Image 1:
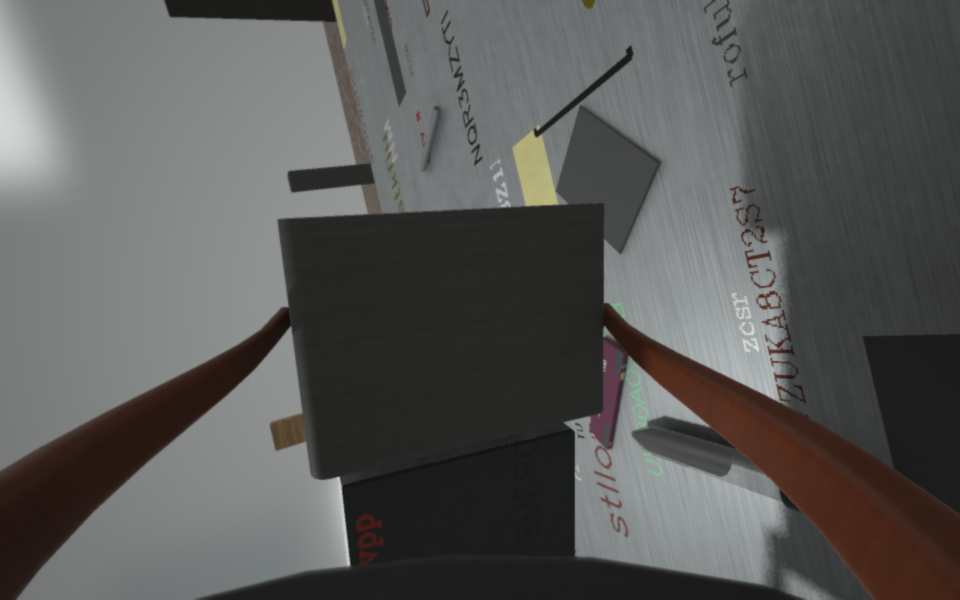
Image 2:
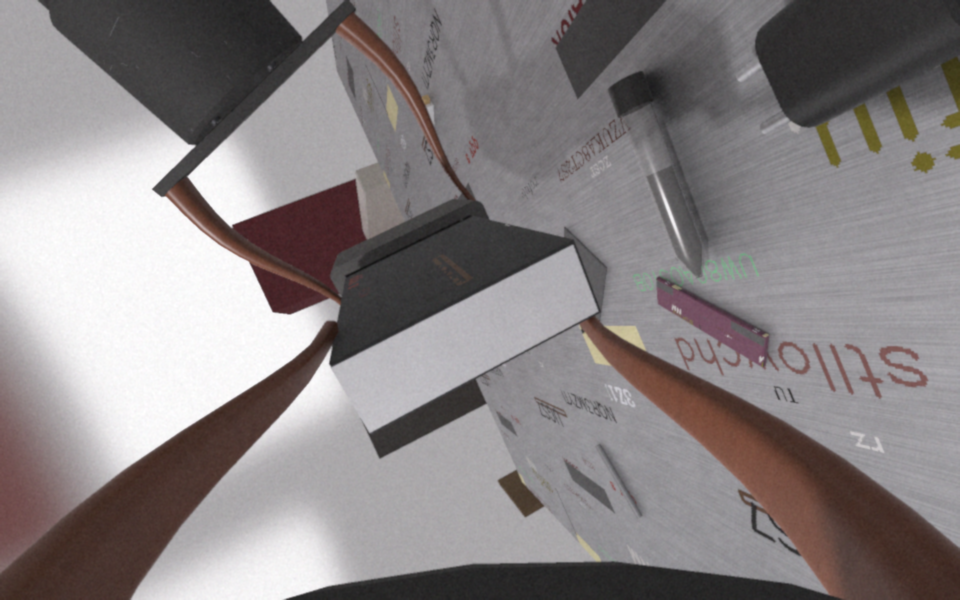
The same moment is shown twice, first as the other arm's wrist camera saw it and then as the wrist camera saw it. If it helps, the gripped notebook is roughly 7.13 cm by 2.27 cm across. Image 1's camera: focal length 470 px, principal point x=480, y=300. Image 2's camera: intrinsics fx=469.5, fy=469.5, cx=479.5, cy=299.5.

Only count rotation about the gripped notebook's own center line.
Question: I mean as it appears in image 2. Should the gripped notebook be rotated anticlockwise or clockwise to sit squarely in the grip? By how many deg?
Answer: 22° clockwise
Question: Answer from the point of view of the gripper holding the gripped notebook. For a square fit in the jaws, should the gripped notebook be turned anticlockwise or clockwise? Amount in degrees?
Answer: 22° clockwise
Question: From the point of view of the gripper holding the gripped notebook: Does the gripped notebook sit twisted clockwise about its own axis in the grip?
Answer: no
